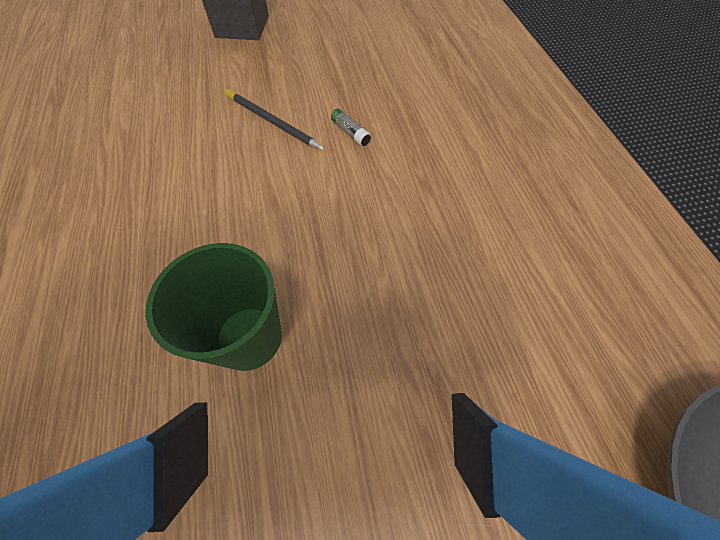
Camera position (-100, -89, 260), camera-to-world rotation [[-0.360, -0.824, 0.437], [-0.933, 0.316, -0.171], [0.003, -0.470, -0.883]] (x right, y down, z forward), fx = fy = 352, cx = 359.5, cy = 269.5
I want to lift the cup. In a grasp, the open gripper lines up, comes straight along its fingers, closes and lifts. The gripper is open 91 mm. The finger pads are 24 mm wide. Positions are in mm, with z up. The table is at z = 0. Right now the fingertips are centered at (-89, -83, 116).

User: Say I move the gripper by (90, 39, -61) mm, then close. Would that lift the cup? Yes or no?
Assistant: Yes

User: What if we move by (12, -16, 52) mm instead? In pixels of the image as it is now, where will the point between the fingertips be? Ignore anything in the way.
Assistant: (358, 352)

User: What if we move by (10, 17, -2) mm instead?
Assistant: (282, 425)

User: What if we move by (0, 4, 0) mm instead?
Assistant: (321, 438)

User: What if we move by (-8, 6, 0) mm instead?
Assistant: (322, 464)

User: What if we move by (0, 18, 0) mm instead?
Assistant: (284, 453)

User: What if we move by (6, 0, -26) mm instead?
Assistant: (330, 423)

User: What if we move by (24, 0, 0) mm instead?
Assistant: (312, 372)

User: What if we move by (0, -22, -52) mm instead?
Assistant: (378, 423)
